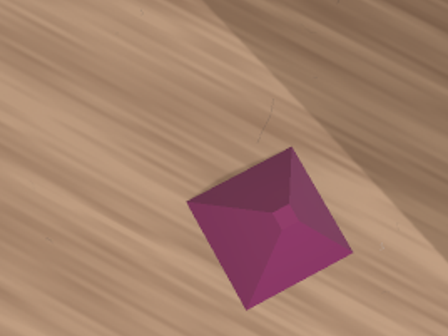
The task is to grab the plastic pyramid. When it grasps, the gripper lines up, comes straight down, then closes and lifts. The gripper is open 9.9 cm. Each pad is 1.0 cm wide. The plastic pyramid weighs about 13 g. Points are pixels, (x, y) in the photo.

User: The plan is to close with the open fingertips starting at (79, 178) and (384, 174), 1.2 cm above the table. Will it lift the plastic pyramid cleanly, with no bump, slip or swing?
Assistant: No.
